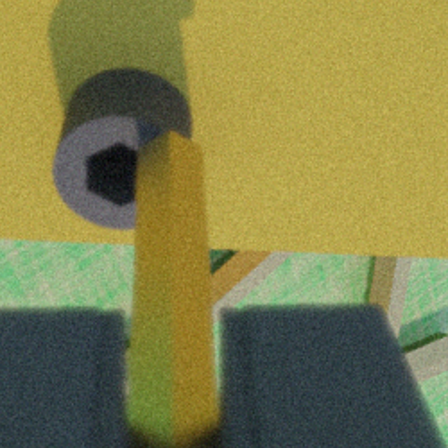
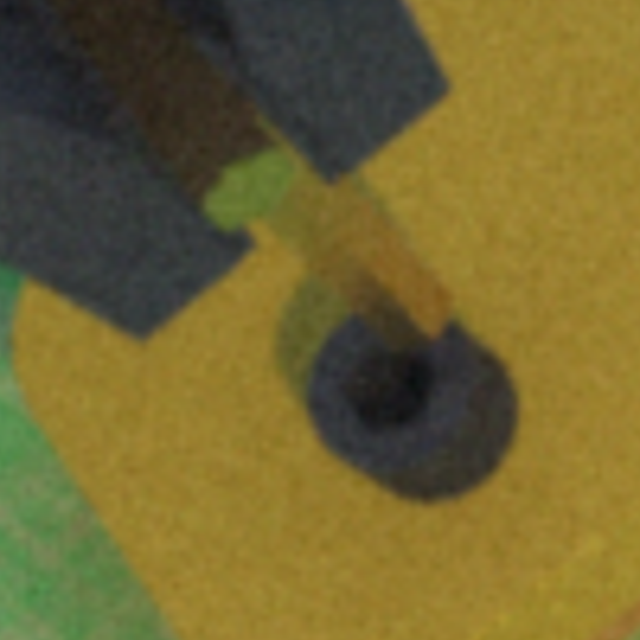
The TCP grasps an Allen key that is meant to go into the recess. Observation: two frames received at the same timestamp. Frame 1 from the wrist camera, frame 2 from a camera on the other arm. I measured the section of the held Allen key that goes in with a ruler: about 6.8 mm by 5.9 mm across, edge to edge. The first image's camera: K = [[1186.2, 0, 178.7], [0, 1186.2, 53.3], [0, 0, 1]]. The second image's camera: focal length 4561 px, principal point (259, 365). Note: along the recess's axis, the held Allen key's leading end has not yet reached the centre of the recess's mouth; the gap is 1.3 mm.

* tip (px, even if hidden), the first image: (170, 160)
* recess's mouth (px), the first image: (120, 175)
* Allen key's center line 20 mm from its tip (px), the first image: (171, 289)
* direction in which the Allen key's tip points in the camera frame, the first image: [-0.01, -0.42, 0.91]
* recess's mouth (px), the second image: (389, 384)
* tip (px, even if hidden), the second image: (413, 310)
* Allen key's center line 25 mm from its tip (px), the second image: (278, 171)
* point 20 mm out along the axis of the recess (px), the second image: (279, 305)
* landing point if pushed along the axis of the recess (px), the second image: (420, 315)
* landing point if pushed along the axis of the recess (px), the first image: (171, 152)

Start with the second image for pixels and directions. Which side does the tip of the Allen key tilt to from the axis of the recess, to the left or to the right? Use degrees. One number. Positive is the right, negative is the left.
-0.3

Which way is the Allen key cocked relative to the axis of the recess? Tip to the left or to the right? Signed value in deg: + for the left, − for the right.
0.3

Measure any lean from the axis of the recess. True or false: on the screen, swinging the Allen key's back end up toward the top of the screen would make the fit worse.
True

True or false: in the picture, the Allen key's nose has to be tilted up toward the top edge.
True

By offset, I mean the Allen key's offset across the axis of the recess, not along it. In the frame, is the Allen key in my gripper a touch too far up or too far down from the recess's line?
up

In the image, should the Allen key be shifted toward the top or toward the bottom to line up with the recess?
Toward the bottom

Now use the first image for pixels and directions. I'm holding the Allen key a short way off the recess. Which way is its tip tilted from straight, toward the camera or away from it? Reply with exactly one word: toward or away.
away

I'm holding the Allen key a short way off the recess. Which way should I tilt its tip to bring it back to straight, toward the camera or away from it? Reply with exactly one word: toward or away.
toward
